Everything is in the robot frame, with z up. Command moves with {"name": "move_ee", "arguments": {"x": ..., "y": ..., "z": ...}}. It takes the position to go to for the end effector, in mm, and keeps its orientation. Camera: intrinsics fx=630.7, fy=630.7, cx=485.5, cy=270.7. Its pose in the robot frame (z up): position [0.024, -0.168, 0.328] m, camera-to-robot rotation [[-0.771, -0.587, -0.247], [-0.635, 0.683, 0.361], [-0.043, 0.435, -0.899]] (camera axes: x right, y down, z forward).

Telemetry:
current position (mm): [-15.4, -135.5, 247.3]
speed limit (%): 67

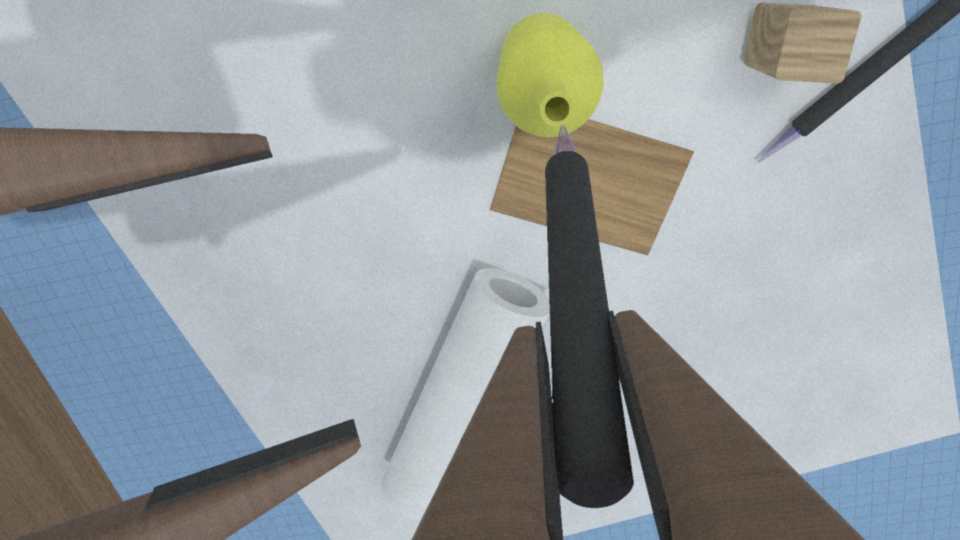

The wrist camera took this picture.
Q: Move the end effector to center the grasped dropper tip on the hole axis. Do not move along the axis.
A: {"name": "move_ee", "arguments": {"x": -16.1, "y": -134.9, "z": 247.3}}
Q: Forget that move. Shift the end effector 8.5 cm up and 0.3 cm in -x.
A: {"name": "move_ee", "arguments": {"x": -18.4, "y": -135.5, "z": 332.3}}
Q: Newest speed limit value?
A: 67%
